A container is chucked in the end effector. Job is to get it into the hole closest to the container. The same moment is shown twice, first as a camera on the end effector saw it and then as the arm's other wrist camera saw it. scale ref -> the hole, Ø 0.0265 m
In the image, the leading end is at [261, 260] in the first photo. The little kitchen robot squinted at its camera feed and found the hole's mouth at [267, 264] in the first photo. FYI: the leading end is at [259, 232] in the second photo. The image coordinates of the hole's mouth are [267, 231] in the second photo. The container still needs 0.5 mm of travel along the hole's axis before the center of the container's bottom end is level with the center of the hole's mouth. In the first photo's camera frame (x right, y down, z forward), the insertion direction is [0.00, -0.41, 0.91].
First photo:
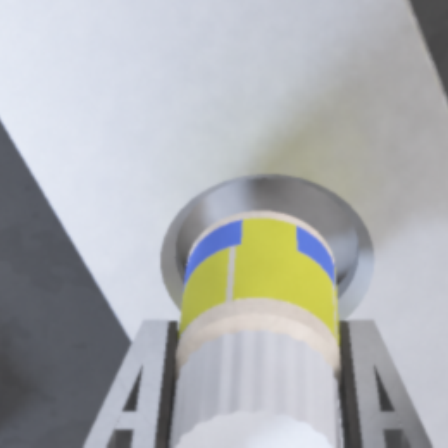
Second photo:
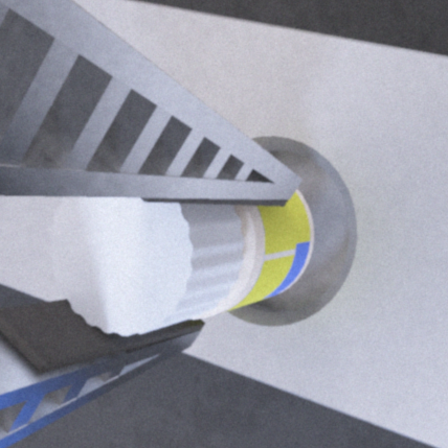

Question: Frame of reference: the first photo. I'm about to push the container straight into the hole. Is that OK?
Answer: Yes. It's lined up and straight, so push it straight in.
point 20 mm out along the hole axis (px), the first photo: [268, 367]
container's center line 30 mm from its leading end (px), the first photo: [255, 433]
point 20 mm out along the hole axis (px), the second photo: [200, 234]
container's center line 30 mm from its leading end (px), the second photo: [147, 247]
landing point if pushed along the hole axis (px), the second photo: [260, 232]
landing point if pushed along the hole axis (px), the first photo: [261, 258]
